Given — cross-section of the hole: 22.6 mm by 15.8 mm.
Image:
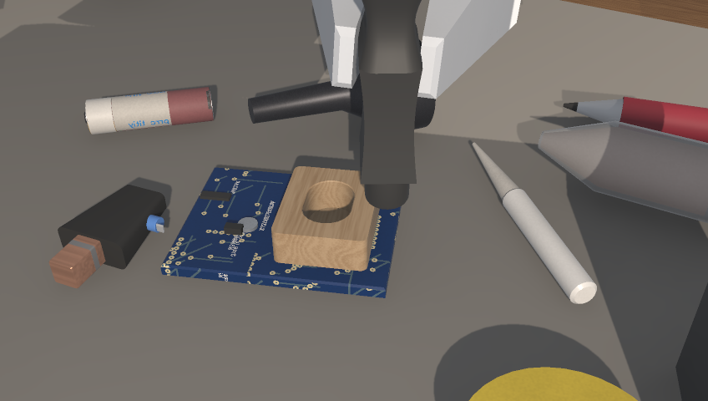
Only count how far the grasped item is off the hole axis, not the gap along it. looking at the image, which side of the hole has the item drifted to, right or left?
right
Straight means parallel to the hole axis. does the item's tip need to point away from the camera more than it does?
no
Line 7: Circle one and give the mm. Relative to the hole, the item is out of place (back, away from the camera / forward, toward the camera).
Forward, toward the camera, 14.7 mm
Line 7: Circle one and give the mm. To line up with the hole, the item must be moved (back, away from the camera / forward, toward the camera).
Back, away from the camera, 14.7 mm
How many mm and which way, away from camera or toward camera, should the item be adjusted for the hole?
14.7 mm away from the camera.
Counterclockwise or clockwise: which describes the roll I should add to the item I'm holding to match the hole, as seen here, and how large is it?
Clockwise, 9°.
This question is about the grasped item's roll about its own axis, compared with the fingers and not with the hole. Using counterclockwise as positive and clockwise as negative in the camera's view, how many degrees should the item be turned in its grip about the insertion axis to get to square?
-9°
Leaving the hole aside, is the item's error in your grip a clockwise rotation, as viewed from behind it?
No
